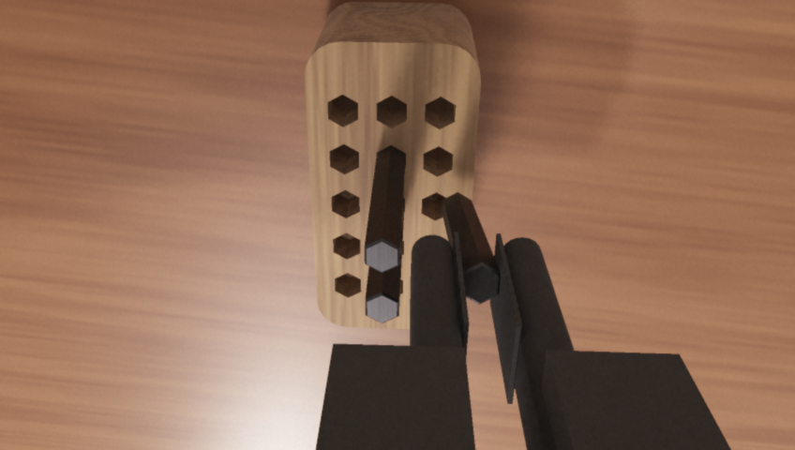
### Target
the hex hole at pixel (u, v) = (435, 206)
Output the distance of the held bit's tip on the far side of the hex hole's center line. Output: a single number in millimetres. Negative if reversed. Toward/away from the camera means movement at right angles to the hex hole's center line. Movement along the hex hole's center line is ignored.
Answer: -2
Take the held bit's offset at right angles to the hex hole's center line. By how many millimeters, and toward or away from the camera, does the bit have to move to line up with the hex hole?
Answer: 2 mm away from the camera.
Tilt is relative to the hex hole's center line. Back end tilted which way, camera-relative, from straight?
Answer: Toward the camera.
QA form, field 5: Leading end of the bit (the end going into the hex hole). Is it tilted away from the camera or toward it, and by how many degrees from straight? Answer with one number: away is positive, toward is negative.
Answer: 14°
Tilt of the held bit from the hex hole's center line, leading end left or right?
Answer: left
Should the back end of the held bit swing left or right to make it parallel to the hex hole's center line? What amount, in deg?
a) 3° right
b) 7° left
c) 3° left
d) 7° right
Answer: c
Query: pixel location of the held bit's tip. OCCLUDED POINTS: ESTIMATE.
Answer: [456, 207]
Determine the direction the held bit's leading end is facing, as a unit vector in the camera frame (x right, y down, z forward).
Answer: [0.00, -0.28, 0.96]
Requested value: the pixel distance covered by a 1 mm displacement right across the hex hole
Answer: 3.7
